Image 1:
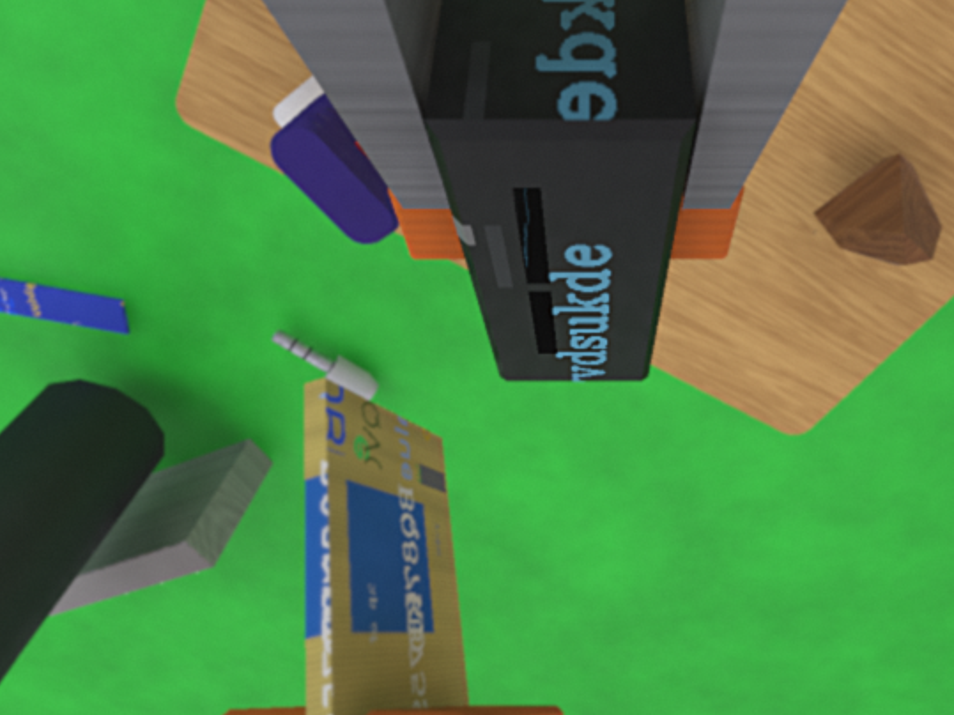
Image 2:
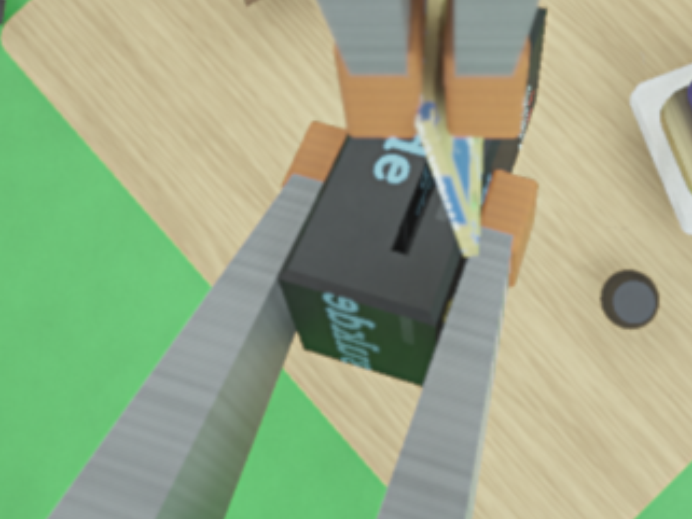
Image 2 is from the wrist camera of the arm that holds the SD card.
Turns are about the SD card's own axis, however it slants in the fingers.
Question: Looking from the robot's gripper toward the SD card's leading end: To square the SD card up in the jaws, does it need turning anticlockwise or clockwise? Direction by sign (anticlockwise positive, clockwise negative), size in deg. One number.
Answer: 2
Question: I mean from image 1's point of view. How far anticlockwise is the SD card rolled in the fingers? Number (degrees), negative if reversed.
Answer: -2
